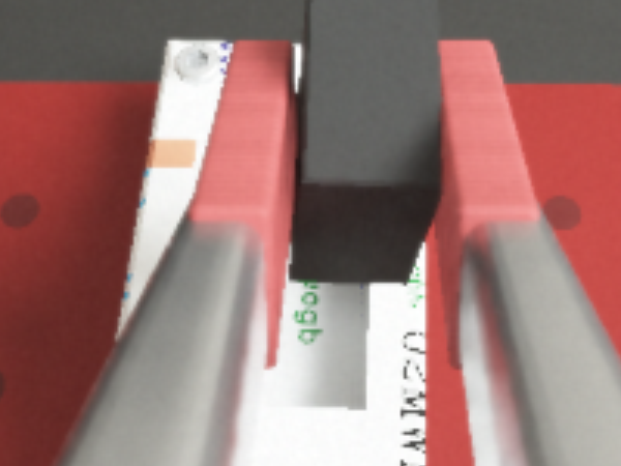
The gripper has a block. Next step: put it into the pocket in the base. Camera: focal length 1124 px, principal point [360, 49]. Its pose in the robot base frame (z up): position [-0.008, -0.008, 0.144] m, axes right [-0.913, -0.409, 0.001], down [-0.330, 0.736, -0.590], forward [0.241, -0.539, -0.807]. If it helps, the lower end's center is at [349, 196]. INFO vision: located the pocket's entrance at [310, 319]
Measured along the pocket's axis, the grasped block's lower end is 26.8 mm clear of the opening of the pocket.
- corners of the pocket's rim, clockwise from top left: [259, 237], [371, 241], [365, 410], [243, 405]
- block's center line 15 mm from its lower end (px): [362, 134]
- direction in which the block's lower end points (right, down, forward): [-0.10, 0.51, 0.85]
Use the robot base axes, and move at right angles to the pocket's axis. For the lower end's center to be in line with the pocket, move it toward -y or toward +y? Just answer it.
+y
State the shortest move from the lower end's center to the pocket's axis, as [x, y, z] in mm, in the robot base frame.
[3.4, 4.9, 0.0]
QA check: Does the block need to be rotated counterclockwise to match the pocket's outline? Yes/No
No
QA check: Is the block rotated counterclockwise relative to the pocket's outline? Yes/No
Yes
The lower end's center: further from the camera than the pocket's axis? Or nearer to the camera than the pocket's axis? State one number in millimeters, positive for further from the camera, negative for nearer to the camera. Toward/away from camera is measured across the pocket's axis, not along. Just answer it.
2.7
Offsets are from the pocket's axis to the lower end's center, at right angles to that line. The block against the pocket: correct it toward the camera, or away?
toward the camera
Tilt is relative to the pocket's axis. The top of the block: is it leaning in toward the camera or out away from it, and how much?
In toward the camera, 6 degrees
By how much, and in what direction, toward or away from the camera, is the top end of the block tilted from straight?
6° toward the camera
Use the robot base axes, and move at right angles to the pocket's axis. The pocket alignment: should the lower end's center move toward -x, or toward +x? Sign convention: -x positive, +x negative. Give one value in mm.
-3.4
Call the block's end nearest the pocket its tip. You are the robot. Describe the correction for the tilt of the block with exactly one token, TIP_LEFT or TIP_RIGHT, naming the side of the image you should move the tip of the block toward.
TIP_RIGHT
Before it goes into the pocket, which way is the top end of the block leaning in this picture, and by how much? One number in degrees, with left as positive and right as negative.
-5°
